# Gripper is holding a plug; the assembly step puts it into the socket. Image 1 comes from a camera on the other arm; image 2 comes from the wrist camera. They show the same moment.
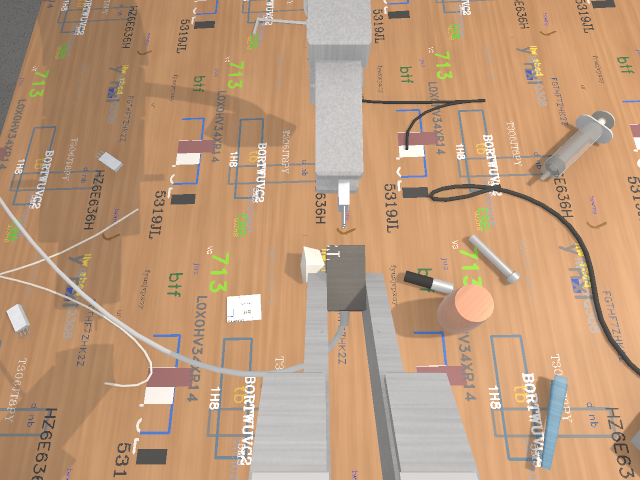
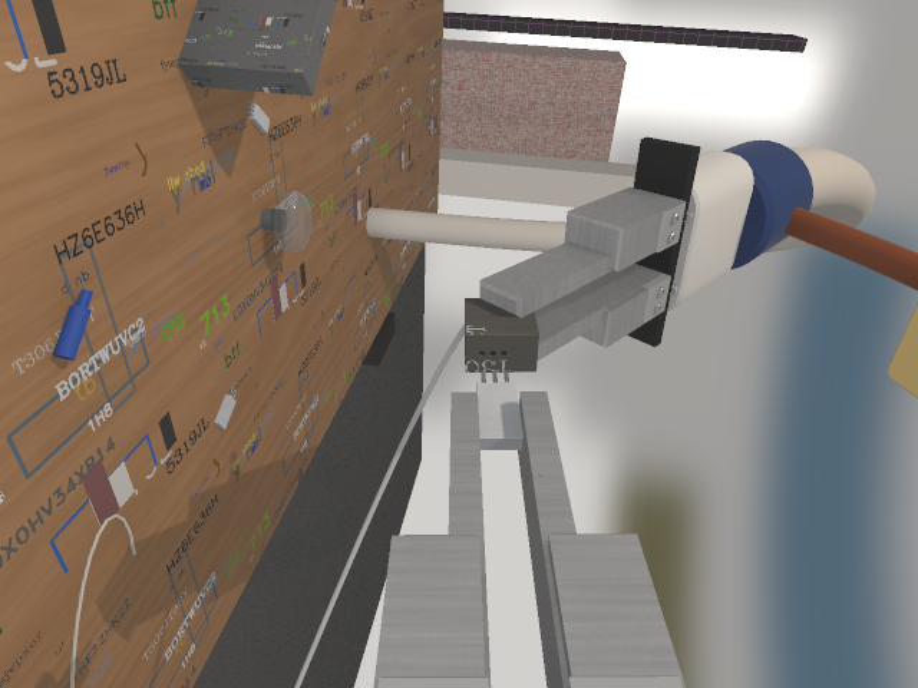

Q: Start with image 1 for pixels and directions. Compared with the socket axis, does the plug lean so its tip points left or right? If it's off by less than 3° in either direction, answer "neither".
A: neither
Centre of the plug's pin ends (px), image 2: (494, 372)
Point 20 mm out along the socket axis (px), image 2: (496, 391)
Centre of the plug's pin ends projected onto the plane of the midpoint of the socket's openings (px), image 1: (343, 251)
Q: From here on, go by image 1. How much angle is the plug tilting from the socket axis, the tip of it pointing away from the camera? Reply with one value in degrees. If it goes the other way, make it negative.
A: 0
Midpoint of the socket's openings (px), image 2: (492, 353)
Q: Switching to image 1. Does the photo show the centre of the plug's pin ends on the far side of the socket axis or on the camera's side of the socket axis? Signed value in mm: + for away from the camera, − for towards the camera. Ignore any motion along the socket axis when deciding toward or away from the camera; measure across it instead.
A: 0.0
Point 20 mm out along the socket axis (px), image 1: (343, 204)
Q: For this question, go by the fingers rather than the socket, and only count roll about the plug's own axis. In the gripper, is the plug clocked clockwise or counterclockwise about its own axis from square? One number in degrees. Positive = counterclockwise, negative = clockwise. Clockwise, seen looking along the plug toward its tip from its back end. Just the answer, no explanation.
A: 0
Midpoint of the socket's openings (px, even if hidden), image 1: (343, 251)
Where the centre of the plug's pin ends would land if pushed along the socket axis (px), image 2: (492, 353)
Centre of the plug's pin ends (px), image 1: (343, 226)
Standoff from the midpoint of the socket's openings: 10.6 mm
